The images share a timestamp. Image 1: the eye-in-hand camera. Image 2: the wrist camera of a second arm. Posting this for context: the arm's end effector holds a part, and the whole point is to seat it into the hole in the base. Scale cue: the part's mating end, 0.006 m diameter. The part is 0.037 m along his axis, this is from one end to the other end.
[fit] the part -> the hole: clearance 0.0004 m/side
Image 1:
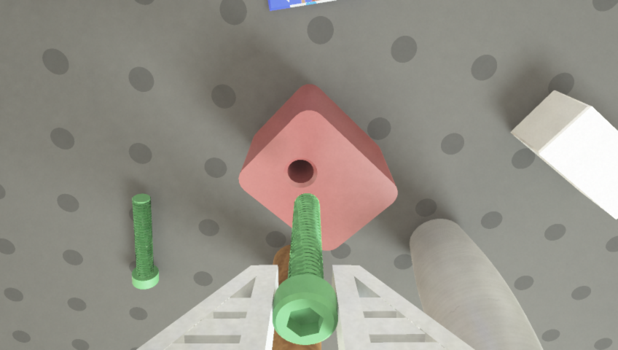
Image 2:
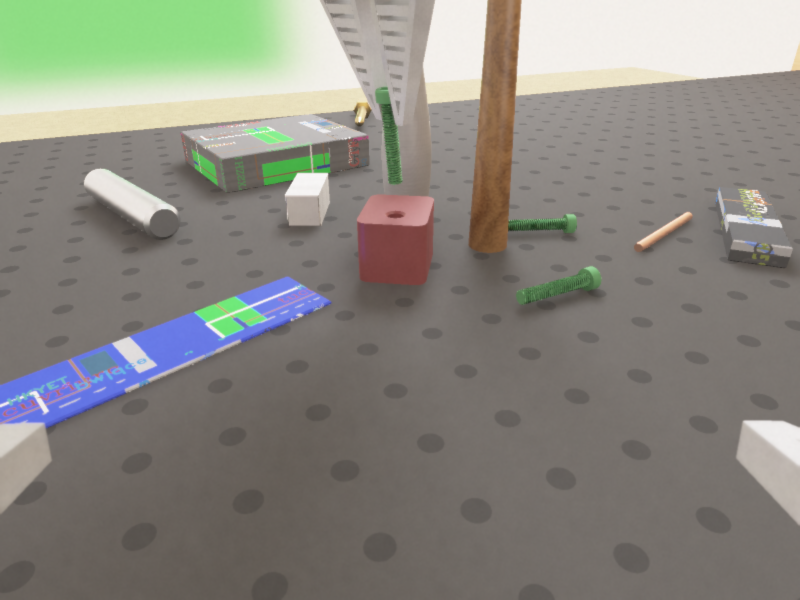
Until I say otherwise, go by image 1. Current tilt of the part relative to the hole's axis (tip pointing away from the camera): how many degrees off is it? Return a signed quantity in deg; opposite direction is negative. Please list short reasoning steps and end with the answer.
If it were straight, the part would be seen about 31° from end-on
It's seen about 26° from end-on
Its back end leans 31 - 26 = 5° toward the camera, so its tip points away from the camera
Answer: 5
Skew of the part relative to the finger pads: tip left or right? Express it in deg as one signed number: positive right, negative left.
1
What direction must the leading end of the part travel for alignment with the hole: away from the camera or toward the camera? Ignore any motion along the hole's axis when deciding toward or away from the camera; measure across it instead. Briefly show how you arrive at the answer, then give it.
Image 1: tip at x=306, y=204, hole at x=300, y=173
Image 2: tip at x=395, y=182, hole at x=395, y=214
Let g be the gap along the axis, d the offset away from image 1's camera, and s the offset to the right in image 1
s ≈ 1.8 mm
In image 1 it looks 7.0 mm out along the axis: 0.45 g + 0.89 d - 0.02 s = 7.0
In image 2 it looks 13.0 mm out along the axis: 0.93 g + 0.19 d + 0.3 s = 13.0
Solving: g = 13.1 mm, d = 1.3 mm
Answer: toward
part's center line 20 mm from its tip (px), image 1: x=306, y=253
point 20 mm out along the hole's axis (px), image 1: x=298, y=215
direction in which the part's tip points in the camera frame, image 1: [0.00, -0.37, 0.93]
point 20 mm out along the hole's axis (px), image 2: x=394, y=167
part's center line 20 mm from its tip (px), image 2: x=391, y=133
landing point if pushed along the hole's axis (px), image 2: x=395, y=212
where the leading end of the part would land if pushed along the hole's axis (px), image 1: x=307, y=178
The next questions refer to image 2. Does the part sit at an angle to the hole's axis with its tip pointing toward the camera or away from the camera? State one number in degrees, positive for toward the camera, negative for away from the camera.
-3
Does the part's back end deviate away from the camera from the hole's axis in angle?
no
